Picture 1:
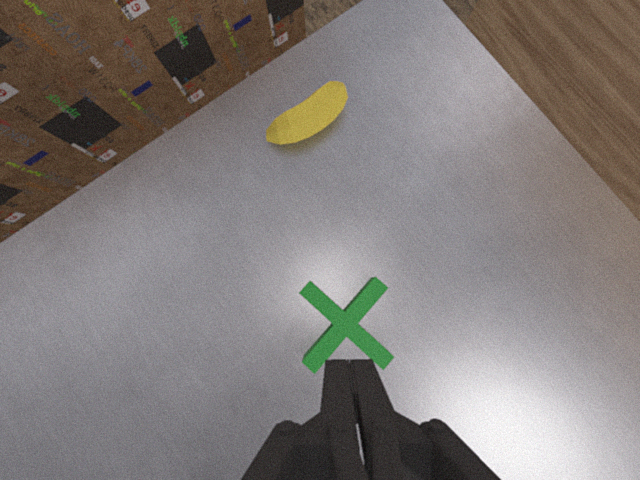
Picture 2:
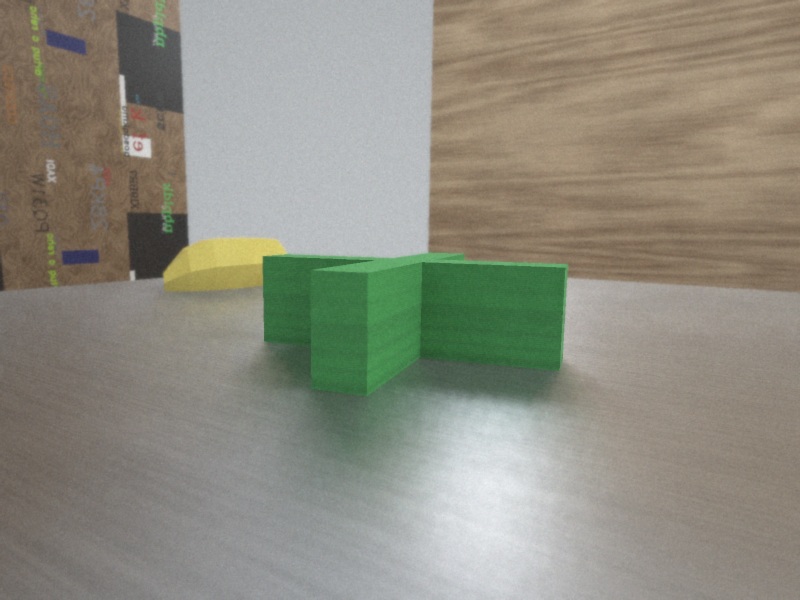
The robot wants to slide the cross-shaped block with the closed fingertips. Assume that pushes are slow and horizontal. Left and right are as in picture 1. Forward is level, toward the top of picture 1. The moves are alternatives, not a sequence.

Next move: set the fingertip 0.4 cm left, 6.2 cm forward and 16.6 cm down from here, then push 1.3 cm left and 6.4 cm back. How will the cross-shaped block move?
It slides, and turns counterclockwise by about 45° (seen from above).

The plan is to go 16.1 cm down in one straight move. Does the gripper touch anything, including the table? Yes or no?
Yes

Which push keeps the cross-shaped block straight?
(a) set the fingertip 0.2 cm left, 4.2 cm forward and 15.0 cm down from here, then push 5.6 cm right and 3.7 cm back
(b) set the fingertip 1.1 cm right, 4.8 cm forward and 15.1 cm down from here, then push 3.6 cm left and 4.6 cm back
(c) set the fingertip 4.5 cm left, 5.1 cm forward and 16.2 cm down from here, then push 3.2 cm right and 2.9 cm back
(c)
